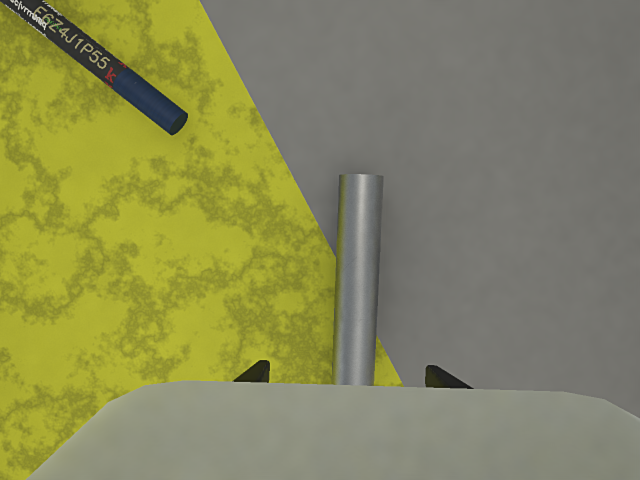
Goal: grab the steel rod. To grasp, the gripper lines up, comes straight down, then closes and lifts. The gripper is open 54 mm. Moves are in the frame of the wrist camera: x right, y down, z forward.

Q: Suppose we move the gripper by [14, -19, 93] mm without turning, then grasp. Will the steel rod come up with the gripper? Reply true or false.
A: false

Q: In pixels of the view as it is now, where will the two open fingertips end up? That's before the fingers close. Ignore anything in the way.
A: [313, 286] and [409, 289]
